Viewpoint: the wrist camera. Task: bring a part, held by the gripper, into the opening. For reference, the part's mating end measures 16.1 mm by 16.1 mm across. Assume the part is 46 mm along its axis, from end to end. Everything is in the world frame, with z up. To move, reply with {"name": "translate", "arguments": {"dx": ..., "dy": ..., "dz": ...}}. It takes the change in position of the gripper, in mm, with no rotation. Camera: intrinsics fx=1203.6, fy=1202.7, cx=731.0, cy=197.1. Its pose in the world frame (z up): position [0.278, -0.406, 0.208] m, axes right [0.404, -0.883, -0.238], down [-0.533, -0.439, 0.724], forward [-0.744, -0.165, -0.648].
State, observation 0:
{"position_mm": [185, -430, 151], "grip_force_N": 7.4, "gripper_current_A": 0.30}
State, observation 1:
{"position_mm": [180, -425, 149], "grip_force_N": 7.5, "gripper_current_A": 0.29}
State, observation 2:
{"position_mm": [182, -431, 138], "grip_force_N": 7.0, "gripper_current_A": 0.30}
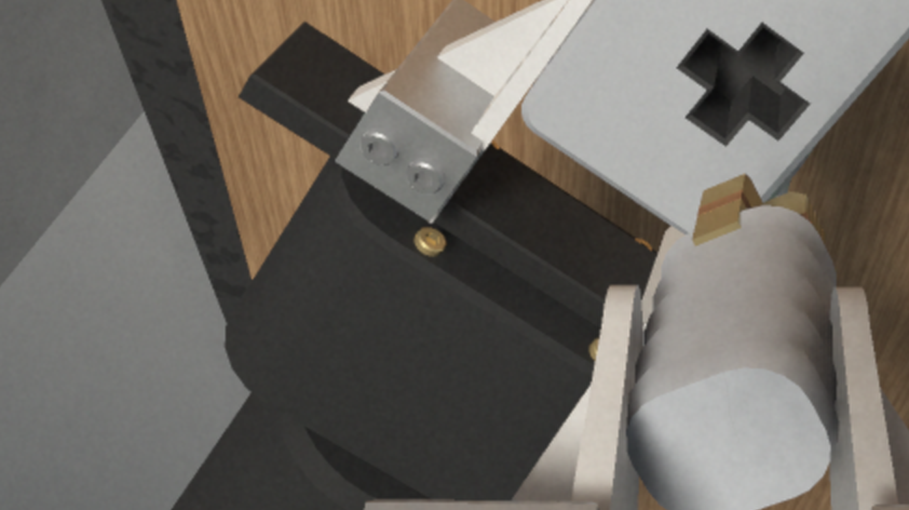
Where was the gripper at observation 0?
[185, -430, 151]

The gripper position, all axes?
[182, -431, 138]

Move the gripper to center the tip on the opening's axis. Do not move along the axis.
{"name": "translate", "arguments": {"dx": 4, "dy": 6, "dz": -2}}

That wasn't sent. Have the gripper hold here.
{"name": "translate", "arguments": {"dx": 0, "dy": 0, "dz": 0}}
